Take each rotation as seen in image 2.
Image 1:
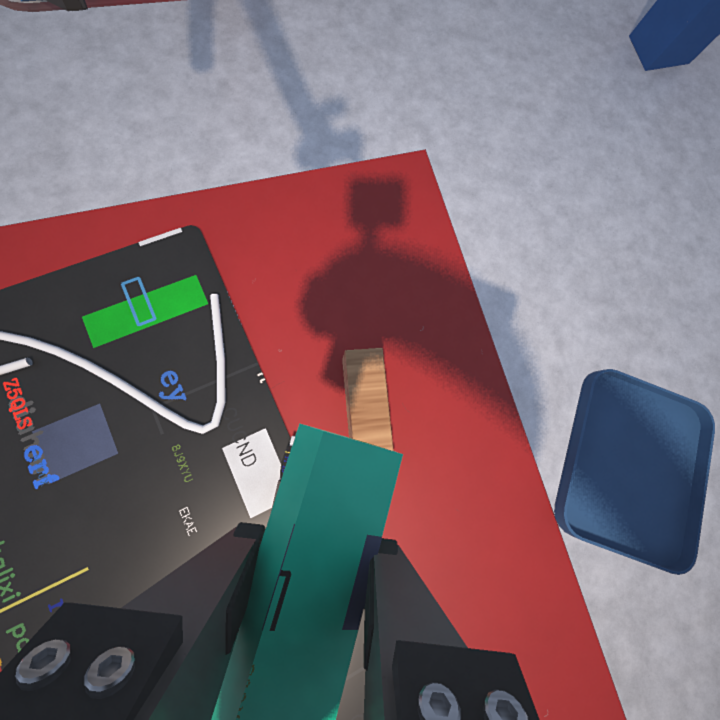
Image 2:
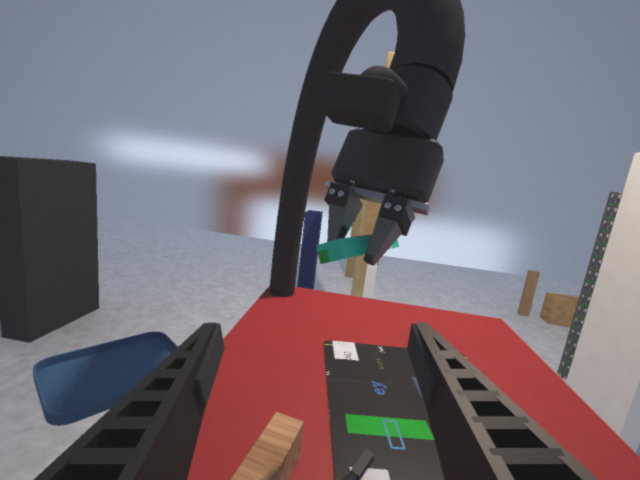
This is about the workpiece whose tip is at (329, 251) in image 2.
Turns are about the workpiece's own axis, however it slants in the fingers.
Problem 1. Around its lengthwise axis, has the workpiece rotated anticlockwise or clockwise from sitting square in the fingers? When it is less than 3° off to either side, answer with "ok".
Anticlockwise

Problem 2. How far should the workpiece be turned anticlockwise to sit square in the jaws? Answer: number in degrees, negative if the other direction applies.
-30.2
